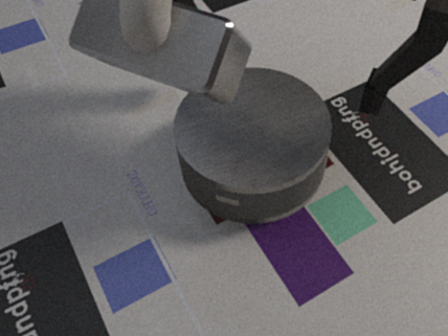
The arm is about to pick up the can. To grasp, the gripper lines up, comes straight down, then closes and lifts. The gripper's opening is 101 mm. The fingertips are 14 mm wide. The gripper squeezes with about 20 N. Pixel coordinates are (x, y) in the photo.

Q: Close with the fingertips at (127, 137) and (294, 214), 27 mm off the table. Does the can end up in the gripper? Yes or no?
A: No
